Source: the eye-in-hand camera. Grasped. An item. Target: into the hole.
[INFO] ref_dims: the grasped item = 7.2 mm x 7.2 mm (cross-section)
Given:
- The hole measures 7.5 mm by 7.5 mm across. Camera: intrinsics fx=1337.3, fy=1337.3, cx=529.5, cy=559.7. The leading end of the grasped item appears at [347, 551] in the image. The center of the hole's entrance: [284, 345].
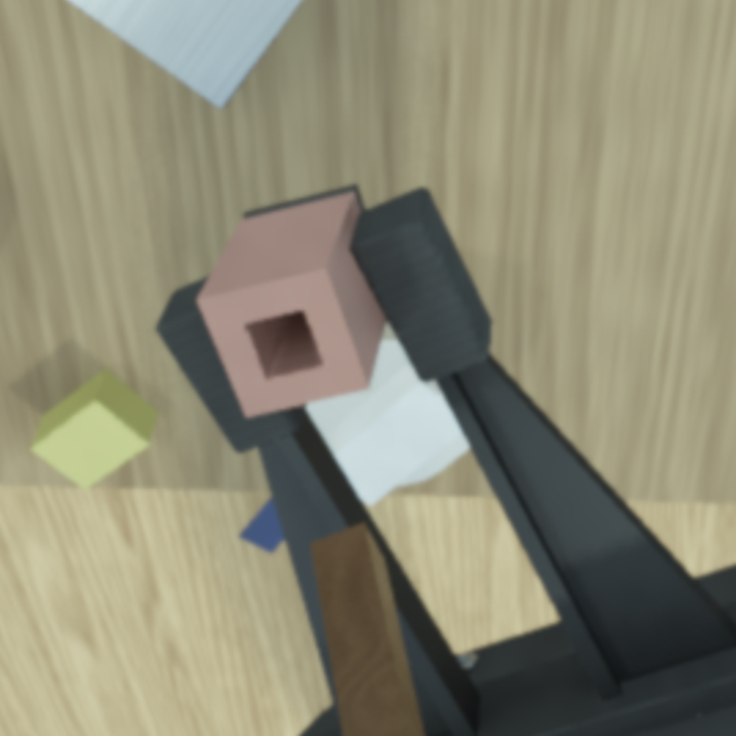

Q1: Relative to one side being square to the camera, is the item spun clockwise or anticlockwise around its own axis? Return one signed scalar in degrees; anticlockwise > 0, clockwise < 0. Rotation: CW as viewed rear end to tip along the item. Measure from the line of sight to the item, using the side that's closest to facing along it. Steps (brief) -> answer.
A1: Across its tip, its midline runs from [321, 561] to [374, 541]
Square to the camera, that would run from [319, 557] to [375, 546]
So it's rolled about 13° anticlockwise
Answer: 13

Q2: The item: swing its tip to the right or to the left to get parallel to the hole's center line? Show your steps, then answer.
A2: Tip at [347, 551]
20 mm back along its center line: [371, 669]
If it were straight, that would be at [324, 650]
The difference has a component of 51.0 px to the right
At about 8.84 px/mm, that's 51.0 / 8.84 = 5.8 mm
Its rear end leans asin(5.8 / 20) = 17° that way, so its tip points to the left
Answer: right

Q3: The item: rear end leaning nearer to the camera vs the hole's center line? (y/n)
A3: no

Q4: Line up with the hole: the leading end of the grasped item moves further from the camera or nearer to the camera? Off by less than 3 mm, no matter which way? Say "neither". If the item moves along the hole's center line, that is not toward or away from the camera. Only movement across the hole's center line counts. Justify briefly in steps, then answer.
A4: Tip at [347, 551], hole at [284, 345]
Gap along the axis ≈ 9.4 mm
Pushed straight in, it lands at [356, 511]
Its miss has a component of 137.4 px further from the camera
Scale that way ≈ 6.87 px/mm
Offset = 137.4 / 6.87 = 20.0 mm
Answer: nearer

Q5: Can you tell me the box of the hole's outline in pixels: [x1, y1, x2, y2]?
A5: [244, 310, 324, 379]

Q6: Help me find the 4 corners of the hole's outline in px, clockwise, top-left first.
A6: [244, 324], [303, 310], [324, 366], [266, 379]

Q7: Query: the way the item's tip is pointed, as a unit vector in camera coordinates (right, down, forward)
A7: [-0.23, -0.68, 0.70]

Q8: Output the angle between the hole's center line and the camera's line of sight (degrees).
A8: 27°
